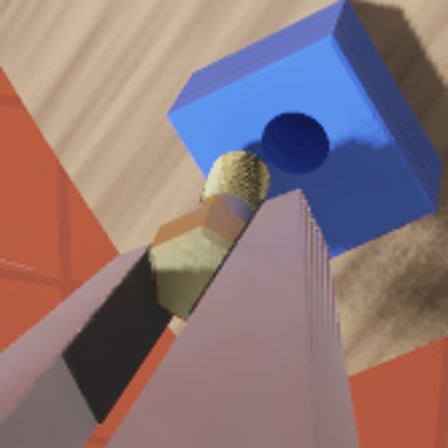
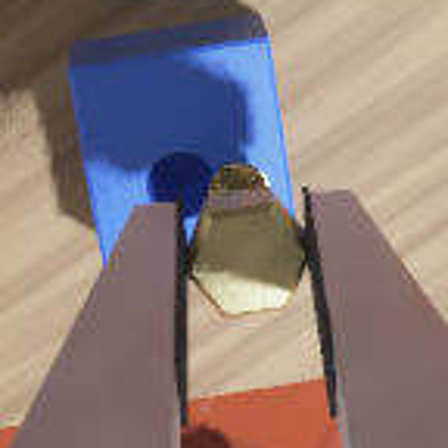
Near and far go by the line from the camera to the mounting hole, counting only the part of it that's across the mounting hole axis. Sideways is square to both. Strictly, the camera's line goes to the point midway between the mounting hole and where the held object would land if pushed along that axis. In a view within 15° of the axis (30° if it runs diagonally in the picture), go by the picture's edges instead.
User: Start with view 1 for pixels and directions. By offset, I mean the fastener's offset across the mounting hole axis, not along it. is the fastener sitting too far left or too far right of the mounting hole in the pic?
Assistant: too far left
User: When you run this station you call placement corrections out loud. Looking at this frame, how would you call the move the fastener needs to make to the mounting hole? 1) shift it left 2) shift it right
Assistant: 2
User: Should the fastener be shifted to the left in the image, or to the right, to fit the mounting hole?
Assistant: It should be shifted to the right.
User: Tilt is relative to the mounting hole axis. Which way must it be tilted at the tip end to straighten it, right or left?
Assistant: right
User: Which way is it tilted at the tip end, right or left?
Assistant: left
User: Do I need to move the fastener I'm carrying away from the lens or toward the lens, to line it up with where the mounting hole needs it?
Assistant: I need to move it toward the lens.
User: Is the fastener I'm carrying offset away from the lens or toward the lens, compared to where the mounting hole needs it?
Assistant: It's offset away from the lens.
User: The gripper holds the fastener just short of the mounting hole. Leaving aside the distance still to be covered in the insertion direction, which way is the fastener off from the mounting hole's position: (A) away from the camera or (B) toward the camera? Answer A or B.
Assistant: A
